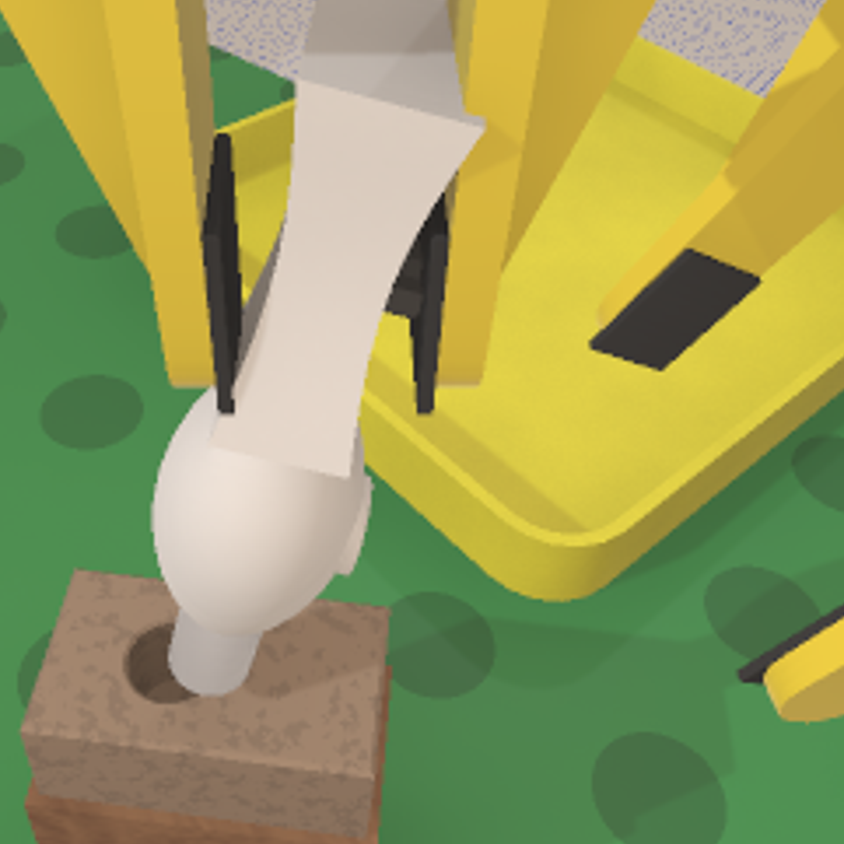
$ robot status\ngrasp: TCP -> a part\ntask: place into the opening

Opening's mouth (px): (171, 659)
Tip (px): (209, 659)
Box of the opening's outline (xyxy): [126, 621, 216, 700]
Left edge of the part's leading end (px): (170, 661)
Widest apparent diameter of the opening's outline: 91 px
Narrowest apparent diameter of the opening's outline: 78 px
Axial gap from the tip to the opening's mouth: 5.0 mm
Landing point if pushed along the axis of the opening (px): (210, 683)
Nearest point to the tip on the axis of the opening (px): (169, 636)
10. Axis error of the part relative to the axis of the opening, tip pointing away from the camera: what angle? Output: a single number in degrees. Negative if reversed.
2.2
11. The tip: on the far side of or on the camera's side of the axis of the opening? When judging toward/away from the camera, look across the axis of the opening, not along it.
Camera's side
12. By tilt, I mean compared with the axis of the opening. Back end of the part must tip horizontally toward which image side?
Left
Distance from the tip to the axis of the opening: 5.5 mm
